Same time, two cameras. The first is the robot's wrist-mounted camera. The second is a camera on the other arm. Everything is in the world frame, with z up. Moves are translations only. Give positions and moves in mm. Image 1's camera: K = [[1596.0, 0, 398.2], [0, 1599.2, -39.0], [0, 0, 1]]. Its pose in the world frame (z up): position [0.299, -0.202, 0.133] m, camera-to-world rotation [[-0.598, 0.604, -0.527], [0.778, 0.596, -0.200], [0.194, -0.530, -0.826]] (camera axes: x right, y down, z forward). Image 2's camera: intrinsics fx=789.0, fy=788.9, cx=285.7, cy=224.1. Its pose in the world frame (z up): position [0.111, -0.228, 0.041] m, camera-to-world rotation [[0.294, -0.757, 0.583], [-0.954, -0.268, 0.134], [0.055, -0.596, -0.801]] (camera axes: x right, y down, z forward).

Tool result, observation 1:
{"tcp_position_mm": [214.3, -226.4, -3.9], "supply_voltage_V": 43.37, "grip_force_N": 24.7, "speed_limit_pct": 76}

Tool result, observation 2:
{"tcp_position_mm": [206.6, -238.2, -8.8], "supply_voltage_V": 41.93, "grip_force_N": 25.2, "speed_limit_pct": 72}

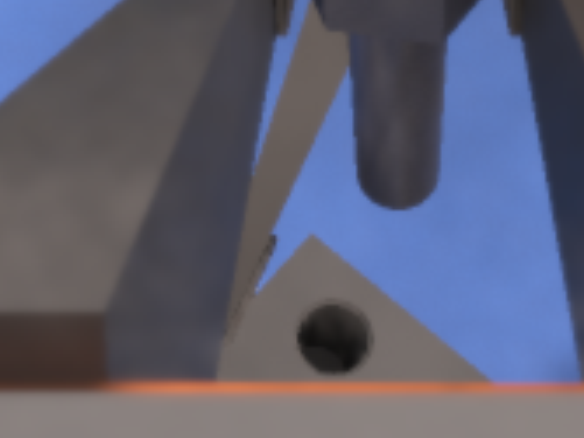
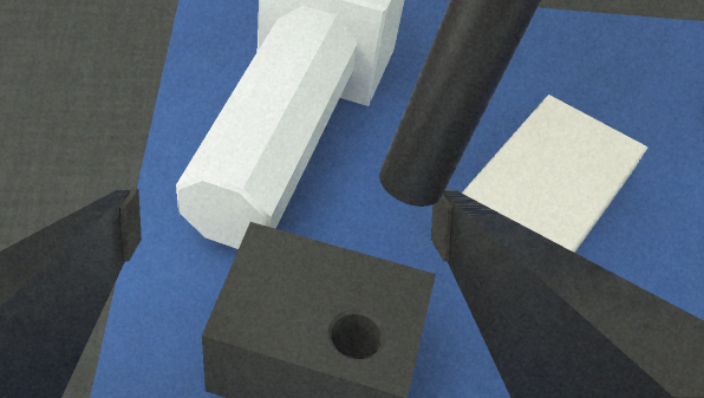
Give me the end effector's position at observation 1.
[214.3, -226.4, -3.9]
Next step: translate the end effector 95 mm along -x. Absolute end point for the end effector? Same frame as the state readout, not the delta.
[111.6, -238.2, -8.8]
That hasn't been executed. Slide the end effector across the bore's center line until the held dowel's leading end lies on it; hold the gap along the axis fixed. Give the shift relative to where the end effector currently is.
[2.0, 2.4, 0.0]
